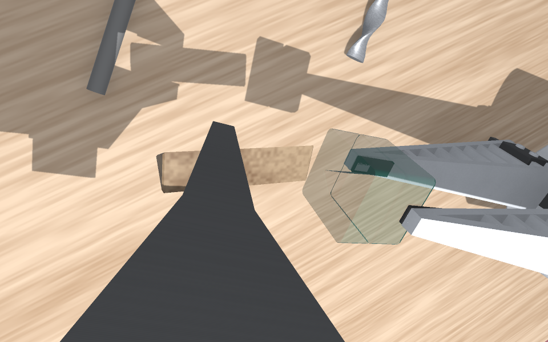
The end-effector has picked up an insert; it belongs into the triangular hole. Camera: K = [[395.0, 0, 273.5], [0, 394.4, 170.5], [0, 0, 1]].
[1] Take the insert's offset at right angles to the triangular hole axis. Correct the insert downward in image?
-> Yes
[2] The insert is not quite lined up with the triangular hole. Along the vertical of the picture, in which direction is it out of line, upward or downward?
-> Upward
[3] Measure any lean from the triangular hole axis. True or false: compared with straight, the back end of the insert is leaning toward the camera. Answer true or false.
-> false
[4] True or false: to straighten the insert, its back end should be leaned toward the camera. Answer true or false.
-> true
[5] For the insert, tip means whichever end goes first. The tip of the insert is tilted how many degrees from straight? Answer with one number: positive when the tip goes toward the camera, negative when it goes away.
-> +2°
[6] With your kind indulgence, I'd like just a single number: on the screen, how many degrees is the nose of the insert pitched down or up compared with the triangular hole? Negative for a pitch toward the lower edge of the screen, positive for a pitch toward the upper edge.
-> +10°
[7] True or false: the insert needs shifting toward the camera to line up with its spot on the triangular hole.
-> True
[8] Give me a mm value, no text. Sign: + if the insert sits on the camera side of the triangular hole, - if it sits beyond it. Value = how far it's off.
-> -14.3
